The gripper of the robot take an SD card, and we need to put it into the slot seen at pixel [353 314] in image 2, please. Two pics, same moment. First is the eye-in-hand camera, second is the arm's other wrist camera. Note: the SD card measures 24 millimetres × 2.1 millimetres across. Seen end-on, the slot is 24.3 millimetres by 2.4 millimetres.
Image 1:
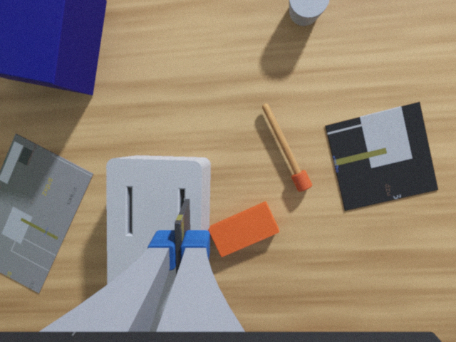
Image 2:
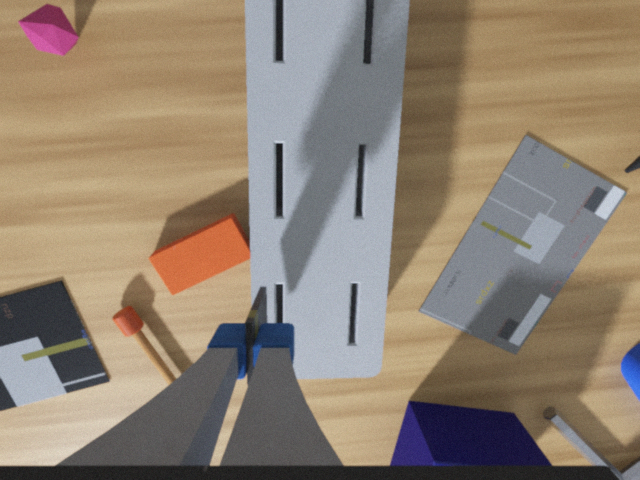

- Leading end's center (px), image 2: (264, 320)
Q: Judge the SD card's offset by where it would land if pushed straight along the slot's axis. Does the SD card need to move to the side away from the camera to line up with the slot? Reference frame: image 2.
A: Yes
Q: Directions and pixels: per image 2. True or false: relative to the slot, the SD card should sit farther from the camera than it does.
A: True
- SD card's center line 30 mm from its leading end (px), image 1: (178, 250)
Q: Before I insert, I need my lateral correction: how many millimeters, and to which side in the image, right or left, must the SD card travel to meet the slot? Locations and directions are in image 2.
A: 31 mm, right
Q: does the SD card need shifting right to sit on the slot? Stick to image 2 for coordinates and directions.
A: yes
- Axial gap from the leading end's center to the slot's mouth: 8 mm
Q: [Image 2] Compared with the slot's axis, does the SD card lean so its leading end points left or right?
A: Right
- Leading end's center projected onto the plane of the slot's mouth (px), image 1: (191, 219)
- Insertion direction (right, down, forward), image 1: [0.08, -0.09, 0.99]
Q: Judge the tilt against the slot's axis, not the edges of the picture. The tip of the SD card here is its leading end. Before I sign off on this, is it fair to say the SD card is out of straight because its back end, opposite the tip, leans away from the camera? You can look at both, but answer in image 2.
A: No
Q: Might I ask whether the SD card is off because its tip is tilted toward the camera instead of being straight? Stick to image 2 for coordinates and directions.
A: No
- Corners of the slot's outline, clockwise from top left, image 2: (352, 283), (358, 283), (355, 344), (349, 344)
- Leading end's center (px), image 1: (188, 223)
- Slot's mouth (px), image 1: (129, 211)
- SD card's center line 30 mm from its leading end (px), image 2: (251, 360)
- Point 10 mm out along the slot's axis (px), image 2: (358, 328)
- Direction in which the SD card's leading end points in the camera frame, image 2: [0.00, -0.20, 0.98]
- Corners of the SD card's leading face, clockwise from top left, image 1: (185, 198), (189, 198), (191, 246), (186, 246)
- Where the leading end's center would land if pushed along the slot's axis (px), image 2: (265, 309)
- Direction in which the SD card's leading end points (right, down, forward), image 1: [0.00, -0.20, 0.98]
